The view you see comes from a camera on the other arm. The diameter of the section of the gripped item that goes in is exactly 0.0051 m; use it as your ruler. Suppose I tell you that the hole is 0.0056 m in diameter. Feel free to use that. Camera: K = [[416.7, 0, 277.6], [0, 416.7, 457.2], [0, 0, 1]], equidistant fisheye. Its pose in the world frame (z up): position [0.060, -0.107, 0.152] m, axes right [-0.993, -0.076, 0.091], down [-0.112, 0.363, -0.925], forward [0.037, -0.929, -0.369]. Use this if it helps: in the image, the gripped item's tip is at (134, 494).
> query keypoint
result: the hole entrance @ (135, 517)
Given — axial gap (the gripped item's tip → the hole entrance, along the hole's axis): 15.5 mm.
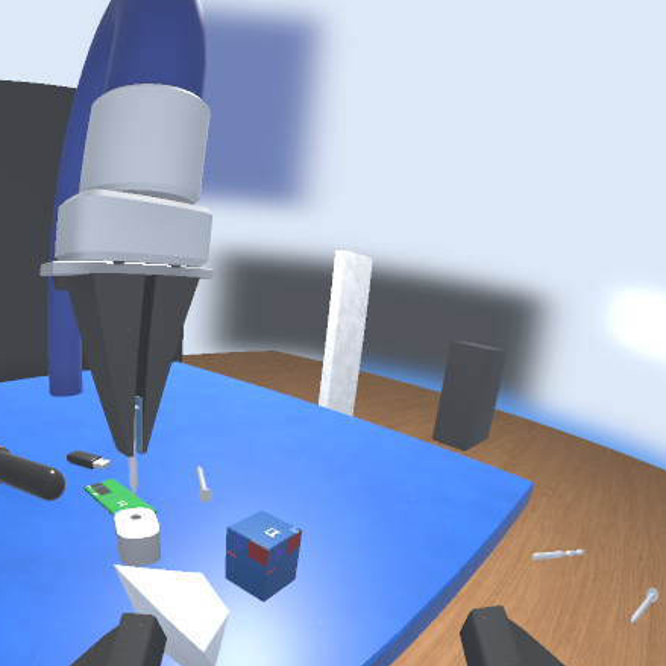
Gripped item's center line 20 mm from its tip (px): (132, 464)
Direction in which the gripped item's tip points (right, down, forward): [-0.09, 0.92, 0.37]
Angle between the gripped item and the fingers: 0.1 degrees
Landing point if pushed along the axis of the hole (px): (135, 517)
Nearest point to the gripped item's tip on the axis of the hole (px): (134, 494)
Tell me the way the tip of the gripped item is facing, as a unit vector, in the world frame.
[0.00, 0.00, -1.00]
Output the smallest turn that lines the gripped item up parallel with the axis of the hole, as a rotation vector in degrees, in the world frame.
[0, 0, 0]
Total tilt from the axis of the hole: 0.1 degrees
